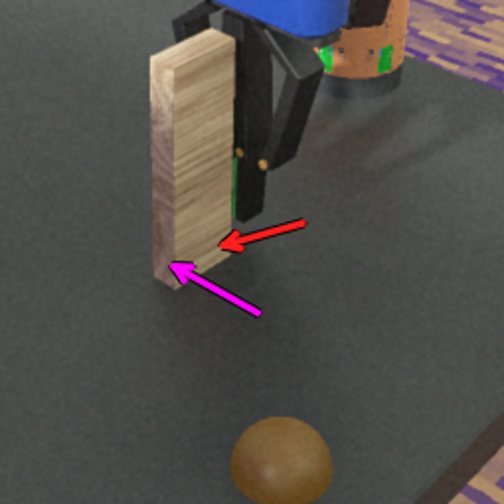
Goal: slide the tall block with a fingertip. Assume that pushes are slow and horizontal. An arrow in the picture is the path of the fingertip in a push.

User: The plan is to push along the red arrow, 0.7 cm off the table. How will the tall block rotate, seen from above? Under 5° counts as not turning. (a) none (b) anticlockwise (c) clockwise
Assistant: a
